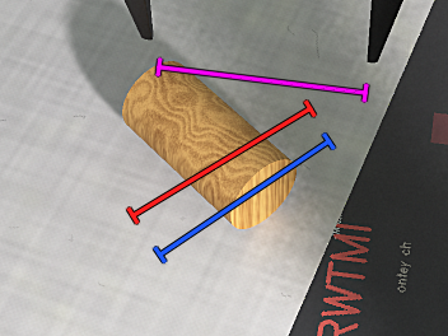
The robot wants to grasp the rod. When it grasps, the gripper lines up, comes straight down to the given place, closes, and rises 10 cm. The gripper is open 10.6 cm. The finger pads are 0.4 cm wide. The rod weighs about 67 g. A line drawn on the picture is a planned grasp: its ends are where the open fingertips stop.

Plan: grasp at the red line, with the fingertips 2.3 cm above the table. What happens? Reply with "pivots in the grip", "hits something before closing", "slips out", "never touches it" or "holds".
holds
